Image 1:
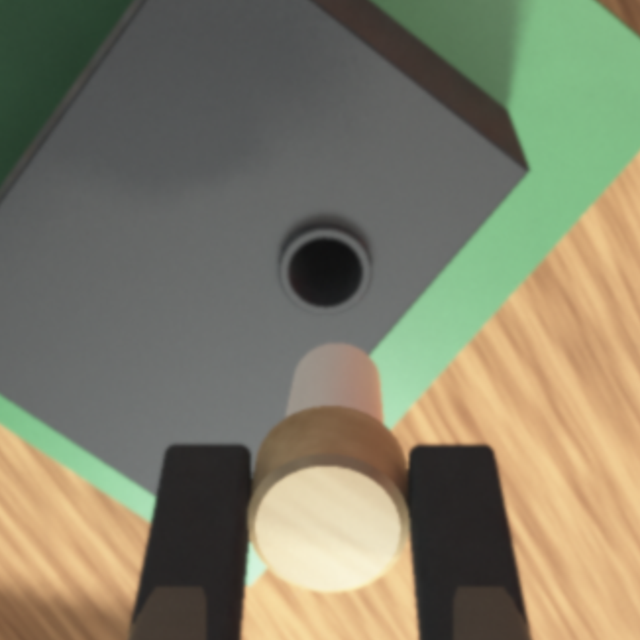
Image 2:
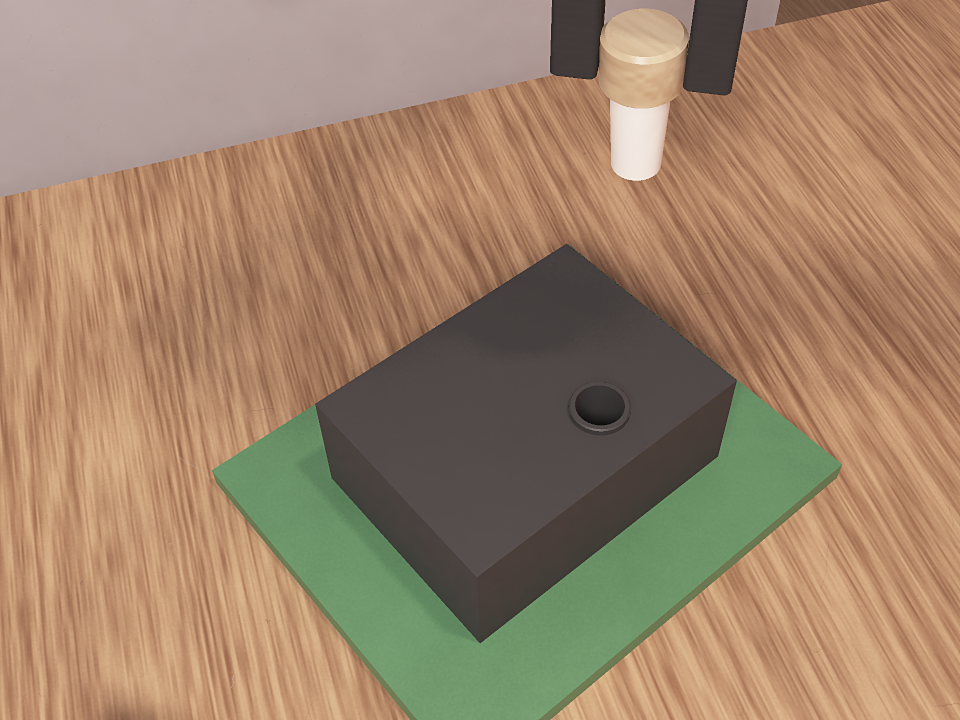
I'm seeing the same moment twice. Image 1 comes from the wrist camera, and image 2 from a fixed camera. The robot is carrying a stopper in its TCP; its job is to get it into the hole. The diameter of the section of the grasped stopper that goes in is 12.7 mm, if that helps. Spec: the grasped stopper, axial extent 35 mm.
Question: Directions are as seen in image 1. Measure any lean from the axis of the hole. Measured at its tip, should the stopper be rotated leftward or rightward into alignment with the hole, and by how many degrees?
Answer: Leftward, 2°

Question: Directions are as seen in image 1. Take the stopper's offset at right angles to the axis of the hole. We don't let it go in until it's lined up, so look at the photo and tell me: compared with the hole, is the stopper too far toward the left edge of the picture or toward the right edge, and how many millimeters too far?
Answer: Toward the right edge, 2 mm

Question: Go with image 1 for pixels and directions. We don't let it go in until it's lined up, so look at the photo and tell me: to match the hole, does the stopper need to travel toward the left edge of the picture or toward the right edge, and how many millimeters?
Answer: Toward the left edge, 2 mm

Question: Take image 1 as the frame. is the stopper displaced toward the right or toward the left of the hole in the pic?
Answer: toward the right

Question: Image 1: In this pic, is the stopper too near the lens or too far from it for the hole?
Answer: Too near

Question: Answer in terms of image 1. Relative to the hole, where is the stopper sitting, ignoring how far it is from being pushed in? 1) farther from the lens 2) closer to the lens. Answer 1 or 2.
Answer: 2

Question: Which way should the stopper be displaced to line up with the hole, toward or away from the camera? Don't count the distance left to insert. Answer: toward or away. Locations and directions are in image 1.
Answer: away
